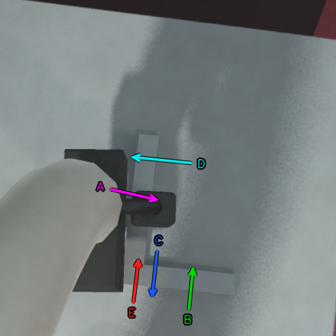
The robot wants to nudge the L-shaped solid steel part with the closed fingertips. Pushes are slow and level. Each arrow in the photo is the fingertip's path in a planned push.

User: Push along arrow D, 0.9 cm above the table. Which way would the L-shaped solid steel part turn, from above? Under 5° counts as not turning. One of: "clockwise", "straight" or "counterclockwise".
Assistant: counterclockwise
